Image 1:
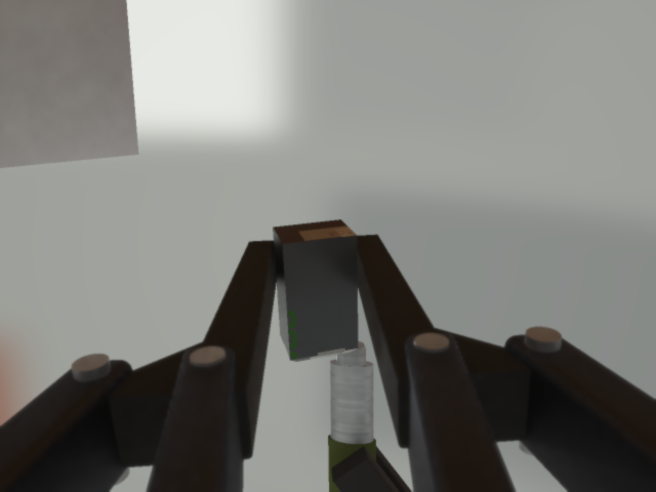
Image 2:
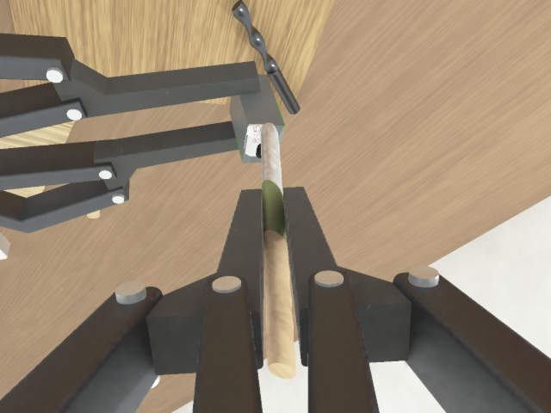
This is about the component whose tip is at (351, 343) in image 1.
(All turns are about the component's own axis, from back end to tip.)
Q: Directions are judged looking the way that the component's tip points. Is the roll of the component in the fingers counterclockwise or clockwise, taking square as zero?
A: counterclockwise
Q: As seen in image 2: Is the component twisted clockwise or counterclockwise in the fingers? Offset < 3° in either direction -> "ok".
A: counterclockwise
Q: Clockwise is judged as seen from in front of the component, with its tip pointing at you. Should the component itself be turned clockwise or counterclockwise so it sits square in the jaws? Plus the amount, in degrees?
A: counterclockwise, 16°
